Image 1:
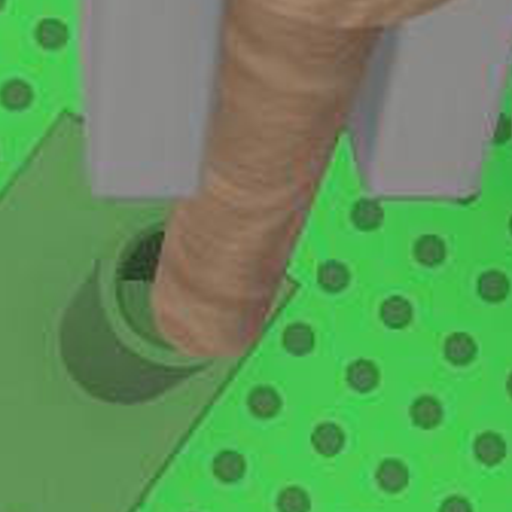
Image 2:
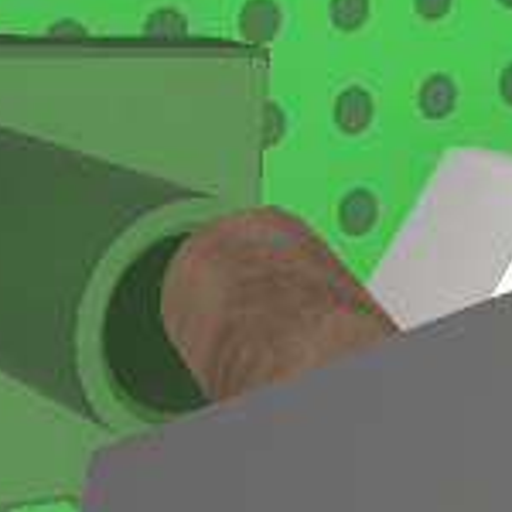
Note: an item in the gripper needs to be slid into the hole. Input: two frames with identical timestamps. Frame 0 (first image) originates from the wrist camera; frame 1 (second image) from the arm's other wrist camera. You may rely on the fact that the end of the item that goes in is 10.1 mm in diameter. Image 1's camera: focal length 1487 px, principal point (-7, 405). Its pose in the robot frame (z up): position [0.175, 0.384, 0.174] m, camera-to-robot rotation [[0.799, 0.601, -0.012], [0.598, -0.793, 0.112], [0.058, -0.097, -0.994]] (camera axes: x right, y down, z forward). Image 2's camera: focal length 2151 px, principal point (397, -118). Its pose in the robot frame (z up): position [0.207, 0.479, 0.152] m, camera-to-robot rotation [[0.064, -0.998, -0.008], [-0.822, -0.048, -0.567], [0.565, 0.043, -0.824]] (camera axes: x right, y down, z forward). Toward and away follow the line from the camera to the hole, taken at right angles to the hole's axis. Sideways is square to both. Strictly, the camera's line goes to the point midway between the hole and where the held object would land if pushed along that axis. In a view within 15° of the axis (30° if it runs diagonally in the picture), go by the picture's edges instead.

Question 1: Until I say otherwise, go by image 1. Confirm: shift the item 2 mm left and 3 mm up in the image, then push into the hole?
No. Swing the item's tail end 3° right and 16° down in the image, pivoting on its tip. Then make that move, and slide it straight in.

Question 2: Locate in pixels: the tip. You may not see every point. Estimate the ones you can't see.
(209, 305)

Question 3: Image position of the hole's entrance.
(181, 284)

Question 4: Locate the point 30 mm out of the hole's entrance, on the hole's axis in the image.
(260, 207)

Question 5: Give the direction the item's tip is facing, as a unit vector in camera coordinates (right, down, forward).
[0.00, 0.37, 0.93]

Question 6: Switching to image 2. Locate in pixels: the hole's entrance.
(192, 325)

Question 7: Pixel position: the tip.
(247, 289)

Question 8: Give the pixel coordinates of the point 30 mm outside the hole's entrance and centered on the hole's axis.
(508, 463)

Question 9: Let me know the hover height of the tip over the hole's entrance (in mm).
4 mm

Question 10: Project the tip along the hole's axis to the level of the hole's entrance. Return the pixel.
(211, 275)

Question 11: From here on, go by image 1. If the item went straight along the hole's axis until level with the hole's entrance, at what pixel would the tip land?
(199, 312)

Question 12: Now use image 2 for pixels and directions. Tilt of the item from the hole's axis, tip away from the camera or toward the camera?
away
